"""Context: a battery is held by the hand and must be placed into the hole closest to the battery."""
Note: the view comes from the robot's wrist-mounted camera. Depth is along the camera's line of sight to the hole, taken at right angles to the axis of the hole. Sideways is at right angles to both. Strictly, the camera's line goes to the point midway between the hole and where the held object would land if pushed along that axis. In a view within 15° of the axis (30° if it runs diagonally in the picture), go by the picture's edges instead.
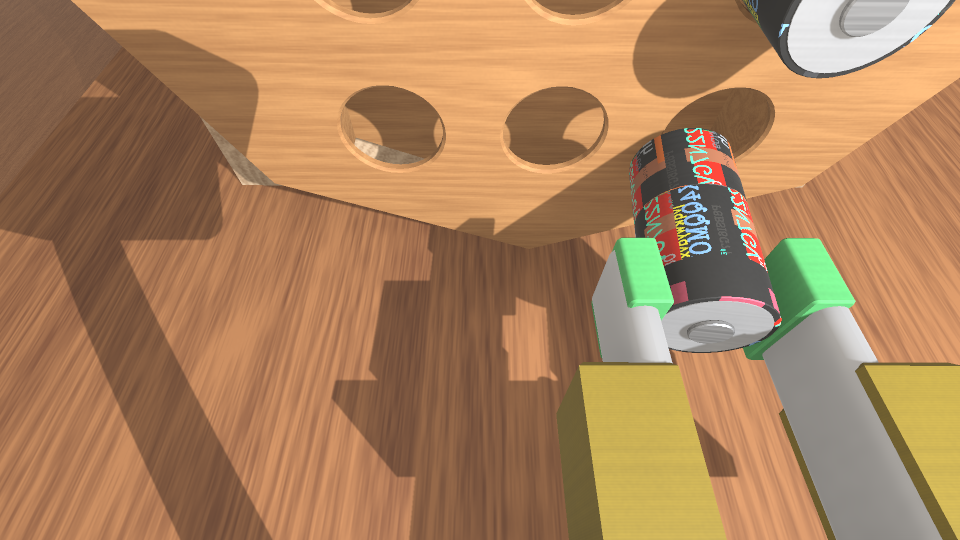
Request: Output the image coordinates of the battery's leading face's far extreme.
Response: (691, 194)
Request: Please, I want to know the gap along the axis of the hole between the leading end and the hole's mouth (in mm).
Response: 4 mm
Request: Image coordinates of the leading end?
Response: (678, 165)
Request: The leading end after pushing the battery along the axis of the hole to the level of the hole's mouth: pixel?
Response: (675, 156)
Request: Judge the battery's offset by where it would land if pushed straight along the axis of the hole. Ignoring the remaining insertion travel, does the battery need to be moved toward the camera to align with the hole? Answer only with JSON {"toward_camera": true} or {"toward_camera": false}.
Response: {"toward_camera": true}
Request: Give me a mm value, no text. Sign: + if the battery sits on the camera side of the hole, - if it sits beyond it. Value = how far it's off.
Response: -2
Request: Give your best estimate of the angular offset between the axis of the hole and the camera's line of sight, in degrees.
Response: 47 degrees
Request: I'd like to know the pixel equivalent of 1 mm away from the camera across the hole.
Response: 2.6
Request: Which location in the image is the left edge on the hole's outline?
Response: (663, 157)
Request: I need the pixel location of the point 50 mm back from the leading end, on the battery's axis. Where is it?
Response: (709, 329)
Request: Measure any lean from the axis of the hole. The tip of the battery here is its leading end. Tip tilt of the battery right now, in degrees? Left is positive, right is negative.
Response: -5°
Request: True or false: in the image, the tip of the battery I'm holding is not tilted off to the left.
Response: True
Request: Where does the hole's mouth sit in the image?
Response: (714, 135)
